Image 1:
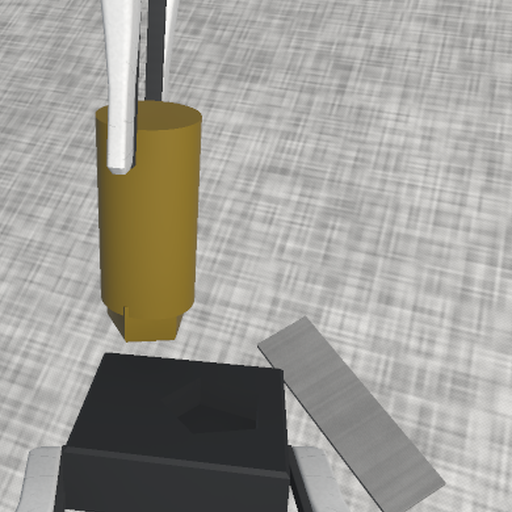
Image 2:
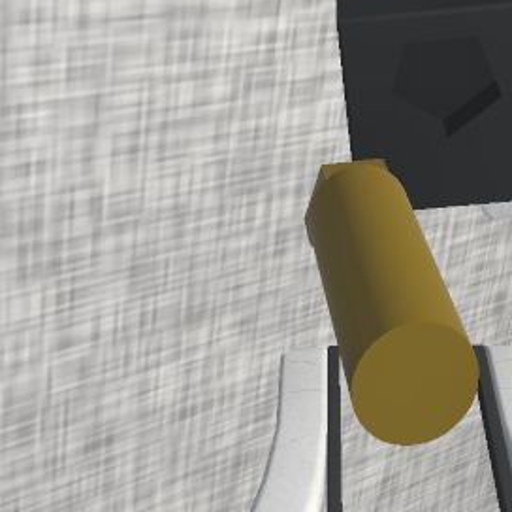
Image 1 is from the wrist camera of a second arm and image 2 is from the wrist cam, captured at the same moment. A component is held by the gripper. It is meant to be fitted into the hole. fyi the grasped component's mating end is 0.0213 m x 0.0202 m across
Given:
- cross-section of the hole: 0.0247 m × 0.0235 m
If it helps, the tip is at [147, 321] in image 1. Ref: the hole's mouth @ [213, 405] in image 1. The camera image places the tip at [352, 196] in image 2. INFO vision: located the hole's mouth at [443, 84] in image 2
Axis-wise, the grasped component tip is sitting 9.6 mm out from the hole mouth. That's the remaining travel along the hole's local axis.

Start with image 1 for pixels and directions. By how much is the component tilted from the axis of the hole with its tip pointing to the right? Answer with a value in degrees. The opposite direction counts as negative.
0
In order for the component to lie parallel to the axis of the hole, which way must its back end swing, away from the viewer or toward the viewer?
away
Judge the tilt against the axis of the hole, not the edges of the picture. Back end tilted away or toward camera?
toward
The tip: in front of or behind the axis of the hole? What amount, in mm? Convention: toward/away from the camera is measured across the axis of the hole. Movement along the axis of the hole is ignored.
23.2 mm behind
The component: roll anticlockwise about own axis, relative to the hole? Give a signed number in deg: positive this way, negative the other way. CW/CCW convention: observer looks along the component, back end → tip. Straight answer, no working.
-4
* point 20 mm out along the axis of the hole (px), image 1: [218, 330]
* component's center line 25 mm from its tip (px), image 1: [147, 240]
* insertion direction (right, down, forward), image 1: [-0.01, 0.95, 0.32]
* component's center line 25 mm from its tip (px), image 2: [375, 265]
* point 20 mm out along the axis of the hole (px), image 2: [454, 130]
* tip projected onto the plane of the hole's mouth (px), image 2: [351, 173]
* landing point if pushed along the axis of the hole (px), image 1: [146, 353]
